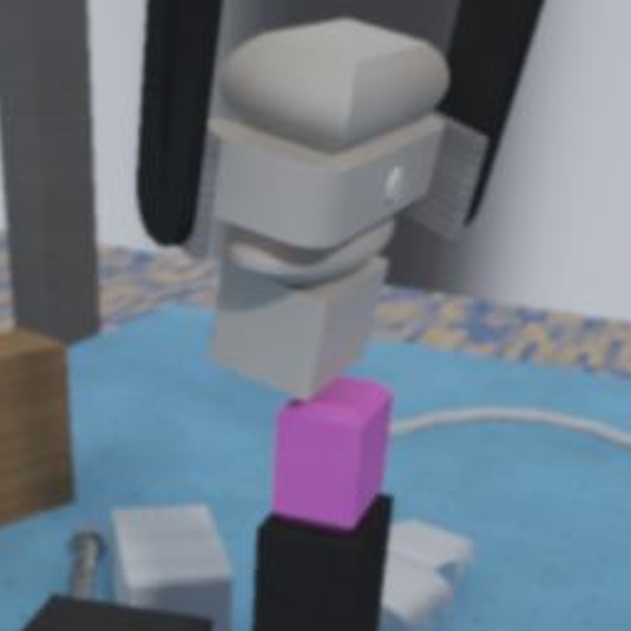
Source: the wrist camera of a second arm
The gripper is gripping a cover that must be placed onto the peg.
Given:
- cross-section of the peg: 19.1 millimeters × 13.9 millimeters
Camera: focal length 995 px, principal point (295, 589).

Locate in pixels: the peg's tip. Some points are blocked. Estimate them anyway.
(338, 390)
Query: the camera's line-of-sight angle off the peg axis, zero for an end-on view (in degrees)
72.1°
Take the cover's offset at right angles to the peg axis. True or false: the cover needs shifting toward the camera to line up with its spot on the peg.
True
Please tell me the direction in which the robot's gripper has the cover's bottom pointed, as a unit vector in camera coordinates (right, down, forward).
[-0.18, 0.76, 0.62]
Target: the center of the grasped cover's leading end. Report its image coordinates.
(289, 357)
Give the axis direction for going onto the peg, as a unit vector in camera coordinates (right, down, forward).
[-0.06, 0.87, 0.49]
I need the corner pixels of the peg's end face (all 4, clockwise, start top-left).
(293, 398), (323, 372), (380, 382), (354, 408)
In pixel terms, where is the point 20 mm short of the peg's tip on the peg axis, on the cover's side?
(348, 262)
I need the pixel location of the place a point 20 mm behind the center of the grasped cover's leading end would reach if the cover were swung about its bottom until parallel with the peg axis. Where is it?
(297, 227)
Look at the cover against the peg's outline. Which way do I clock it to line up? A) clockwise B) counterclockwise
B
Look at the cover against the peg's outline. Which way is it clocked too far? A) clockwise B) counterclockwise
A
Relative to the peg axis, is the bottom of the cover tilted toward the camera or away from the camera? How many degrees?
away, 9.5°
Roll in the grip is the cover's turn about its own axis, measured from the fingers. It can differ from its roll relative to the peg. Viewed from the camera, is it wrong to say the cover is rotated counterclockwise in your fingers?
No
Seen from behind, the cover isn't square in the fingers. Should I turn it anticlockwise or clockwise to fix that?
clockwise
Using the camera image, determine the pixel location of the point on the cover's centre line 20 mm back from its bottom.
(313, 235)
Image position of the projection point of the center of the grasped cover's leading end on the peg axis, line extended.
(340, 365)
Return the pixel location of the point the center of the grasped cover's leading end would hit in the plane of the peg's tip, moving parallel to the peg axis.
(288, 382)
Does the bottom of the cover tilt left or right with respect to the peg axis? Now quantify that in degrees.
left, 7.3°
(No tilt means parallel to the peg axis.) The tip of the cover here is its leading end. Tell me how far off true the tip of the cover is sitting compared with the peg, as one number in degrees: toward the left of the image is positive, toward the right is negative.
7.3°
